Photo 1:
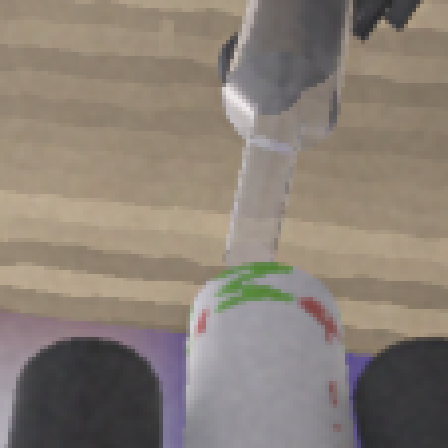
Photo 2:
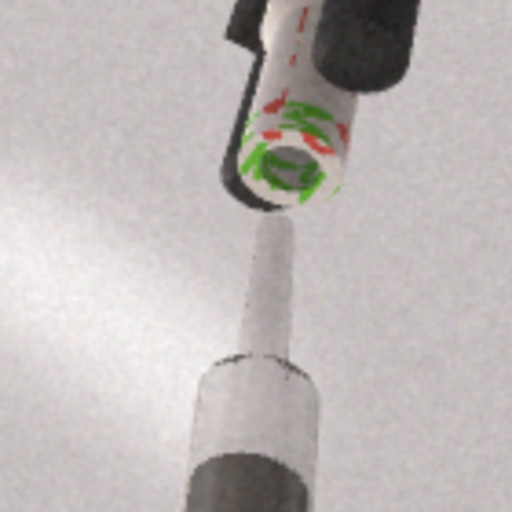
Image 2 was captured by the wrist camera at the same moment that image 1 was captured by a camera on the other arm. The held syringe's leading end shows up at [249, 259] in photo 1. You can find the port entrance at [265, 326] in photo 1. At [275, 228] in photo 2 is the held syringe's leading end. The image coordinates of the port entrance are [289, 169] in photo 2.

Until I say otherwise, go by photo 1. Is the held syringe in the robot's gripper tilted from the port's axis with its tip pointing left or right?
left
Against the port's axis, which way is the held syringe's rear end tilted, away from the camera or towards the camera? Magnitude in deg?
towards, 2 deg
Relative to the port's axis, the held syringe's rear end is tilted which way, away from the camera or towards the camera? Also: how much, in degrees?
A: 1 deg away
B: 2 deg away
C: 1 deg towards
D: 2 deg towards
D
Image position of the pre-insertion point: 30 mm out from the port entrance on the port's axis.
[259, 127]
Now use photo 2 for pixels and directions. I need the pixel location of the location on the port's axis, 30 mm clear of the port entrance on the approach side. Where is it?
[240, 381]
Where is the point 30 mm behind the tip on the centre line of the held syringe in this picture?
[253, 441]
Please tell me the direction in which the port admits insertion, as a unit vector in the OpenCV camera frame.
[0.25, -0.62, 0.74]
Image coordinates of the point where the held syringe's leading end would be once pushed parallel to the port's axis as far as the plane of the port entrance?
[287, 177]
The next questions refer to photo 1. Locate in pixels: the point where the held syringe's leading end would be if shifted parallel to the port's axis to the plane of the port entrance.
[250, 322]
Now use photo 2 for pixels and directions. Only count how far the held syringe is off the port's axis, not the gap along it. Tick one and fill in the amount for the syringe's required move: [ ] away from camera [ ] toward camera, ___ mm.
Toward camera, 1 mm
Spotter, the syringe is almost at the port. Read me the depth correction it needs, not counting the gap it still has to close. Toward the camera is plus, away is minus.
+1 mm
